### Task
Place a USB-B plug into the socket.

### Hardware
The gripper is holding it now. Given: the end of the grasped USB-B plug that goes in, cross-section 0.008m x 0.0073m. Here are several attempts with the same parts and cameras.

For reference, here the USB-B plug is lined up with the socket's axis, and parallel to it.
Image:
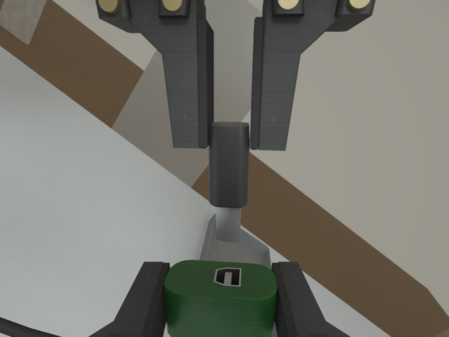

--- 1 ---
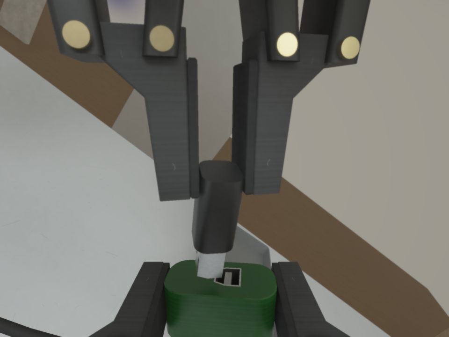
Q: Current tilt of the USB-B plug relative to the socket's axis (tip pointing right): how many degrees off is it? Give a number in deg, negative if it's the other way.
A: -6
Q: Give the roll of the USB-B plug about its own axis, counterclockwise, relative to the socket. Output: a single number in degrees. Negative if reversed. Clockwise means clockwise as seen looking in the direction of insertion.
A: 17
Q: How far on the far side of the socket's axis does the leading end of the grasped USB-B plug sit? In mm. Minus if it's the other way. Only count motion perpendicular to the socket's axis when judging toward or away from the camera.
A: -3
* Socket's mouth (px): (227, 276)
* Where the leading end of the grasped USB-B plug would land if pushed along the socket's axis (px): (207, 282)
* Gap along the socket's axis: 5 mm

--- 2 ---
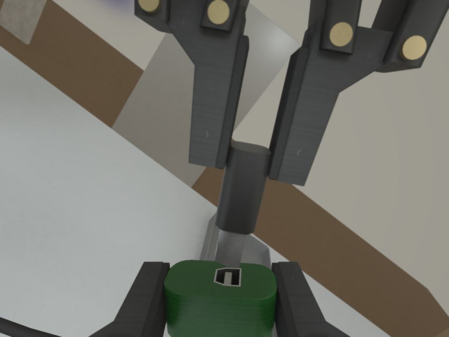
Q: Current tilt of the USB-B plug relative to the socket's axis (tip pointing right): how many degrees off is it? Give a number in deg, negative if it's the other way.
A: -10
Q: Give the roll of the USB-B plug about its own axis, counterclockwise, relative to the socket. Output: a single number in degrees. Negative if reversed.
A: 3
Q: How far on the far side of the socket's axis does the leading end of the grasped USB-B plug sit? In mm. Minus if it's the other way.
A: -5
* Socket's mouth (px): (227, 276)
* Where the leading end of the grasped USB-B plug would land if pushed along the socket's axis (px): (226, 285)
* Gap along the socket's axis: 10 mm

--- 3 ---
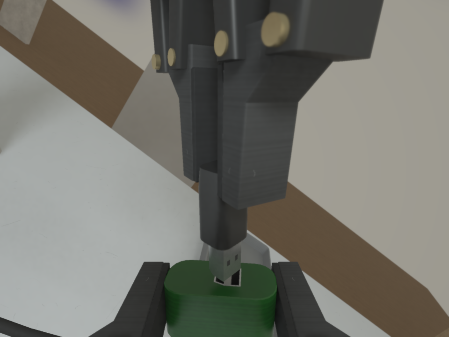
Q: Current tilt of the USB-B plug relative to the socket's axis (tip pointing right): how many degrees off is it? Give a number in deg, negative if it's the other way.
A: 0
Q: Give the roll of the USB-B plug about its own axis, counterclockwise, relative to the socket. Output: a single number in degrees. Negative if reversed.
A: -37
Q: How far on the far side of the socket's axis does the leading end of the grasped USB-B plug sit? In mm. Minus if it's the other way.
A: -2
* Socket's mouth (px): (227, 276)
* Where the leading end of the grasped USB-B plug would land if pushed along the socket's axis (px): (223, 280)
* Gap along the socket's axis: 4 mm

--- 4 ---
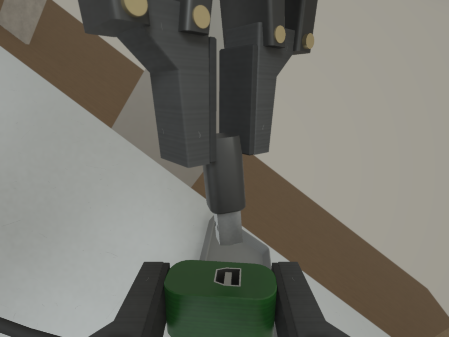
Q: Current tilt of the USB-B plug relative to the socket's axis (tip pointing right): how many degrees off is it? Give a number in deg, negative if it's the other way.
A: 5
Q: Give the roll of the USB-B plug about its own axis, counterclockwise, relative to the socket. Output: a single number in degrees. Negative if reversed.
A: 19
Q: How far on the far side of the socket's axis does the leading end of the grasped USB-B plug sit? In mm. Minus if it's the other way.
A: 4
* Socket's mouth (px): (227, 276)
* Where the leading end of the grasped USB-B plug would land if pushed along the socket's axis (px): (228, 267)
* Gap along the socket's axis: 11 mm

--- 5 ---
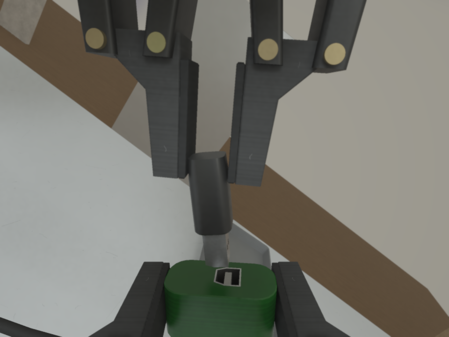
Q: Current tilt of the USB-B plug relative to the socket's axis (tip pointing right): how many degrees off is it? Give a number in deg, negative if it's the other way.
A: 5
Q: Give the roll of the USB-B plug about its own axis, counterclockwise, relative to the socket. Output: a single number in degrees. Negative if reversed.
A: 0
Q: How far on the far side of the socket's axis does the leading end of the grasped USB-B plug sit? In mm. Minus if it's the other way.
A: 0
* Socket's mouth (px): (227, 276)
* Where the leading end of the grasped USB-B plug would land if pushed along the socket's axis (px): (218, 275)
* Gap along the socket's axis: 6 mm
